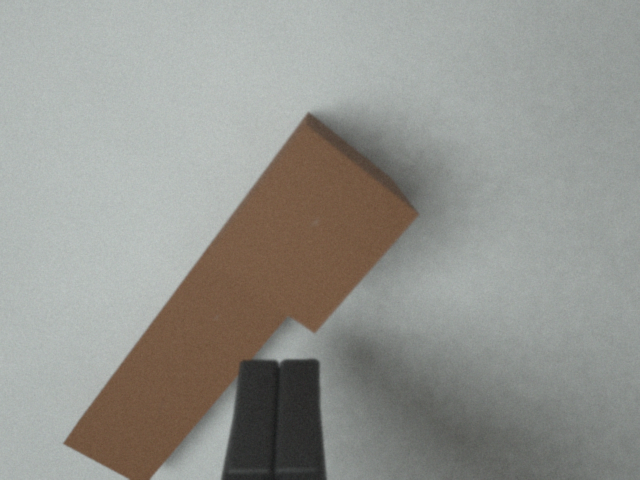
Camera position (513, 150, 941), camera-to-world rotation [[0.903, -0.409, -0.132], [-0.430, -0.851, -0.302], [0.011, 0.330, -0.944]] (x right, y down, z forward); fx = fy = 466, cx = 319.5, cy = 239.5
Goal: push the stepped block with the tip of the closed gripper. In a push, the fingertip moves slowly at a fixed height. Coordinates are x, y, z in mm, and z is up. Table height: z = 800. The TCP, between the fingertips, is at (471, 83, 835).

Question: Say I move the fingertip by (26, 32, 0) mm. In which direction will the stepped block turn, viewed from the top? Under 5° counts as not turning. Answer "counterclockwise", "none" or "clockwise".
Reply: counterclockwise

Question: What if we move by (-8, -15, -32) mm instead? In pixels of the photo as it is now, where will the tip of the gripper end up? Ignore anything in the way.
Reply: (288, 367)
